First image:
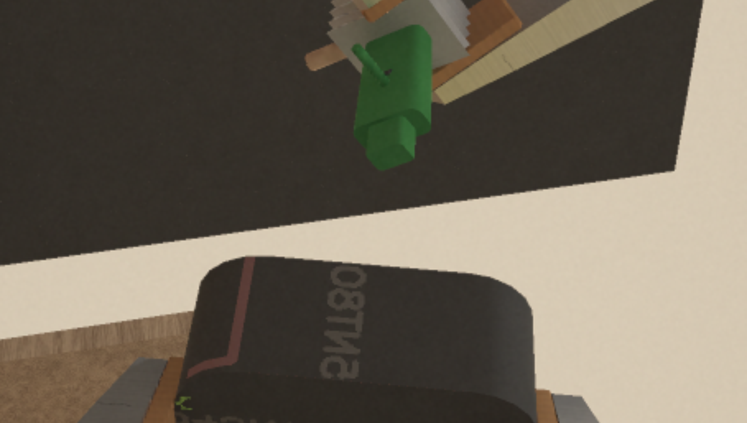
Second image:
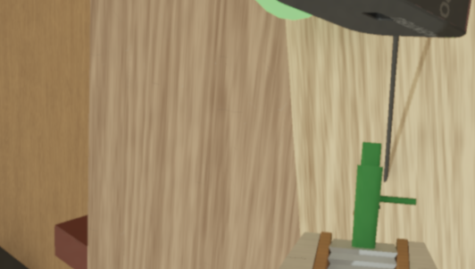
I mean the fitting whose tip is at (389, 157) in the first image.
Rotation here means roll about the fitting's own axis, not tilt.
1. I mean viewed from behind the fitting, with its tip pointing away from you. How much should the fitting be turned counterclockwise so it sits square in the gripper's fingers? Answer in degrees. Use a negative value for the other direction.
0
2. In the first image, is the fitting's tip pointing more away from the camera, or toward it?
toward
